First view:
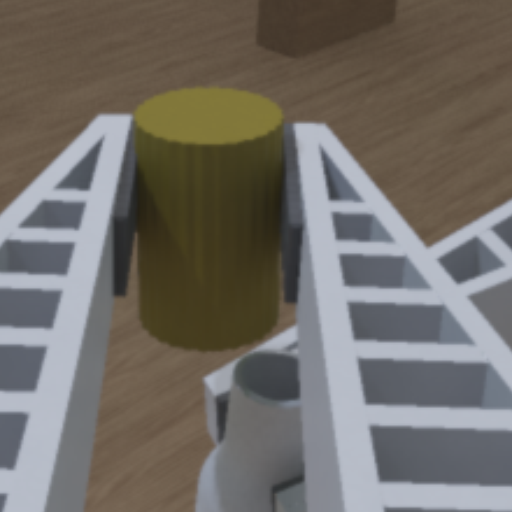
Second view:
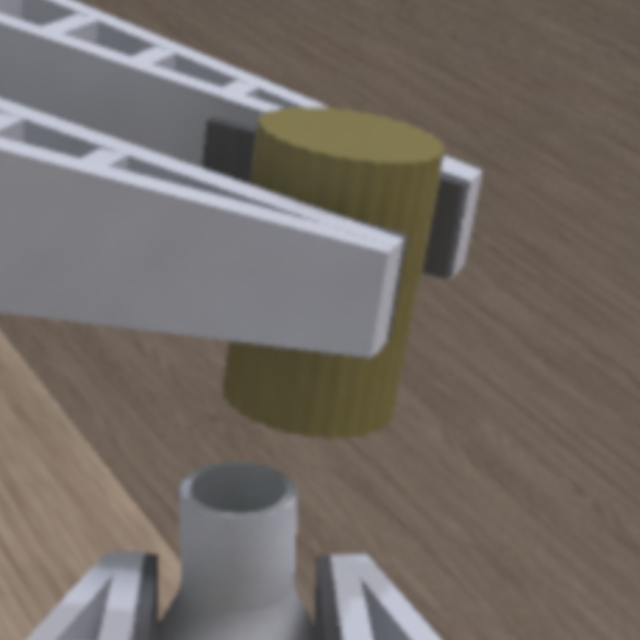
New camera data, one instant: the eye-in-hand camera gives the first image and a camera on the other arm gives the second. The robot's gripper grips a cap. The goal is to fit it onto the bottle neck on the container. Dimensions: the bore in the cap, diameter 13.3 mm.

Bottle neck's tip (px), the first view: (278, 376)
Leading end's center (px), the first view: (209, 314)
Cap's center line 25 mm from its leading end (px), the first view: (208, 131)
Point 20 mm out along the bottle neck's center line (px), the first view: (297, 243)
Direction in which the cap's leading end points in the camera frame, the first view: [-0.01, 0.91, 0.41]
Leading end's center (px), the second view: (308, 400)
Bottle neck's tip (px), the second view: (238, 488)
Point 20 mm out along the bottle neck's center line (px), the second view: (241, 300)
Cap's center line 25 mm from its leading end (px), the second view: (348, 156)
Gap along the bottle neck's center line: 6.2 mm
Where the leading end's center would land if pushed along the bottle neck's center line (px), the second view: (306, 454)
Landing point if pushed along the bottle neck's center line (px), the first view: (205, 353)
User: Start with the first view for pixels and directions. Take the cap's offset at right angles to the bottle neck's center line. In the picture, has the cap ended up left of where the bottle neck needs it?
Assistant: Yes
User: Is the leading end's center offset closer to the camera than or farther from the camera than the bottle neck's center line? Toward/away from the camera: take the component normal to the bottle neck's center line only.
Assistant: Farther
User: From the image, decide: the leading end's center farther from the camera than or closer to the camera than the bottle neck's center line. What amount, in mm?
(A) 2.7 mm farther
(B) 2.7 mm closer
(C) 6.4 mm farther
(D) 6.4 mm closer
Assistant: A
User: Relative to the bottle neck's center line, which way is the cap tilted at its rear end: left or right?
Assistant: Left
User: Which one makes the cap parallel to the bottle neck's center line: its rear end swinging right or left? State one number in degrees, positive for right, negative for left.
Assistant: 6
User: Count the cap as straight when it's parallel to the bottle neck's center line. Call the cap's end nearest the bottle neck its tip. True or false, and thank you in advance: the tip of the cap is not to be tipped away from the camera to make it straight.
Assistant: False
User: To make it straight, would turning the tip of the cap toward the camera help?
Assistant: No
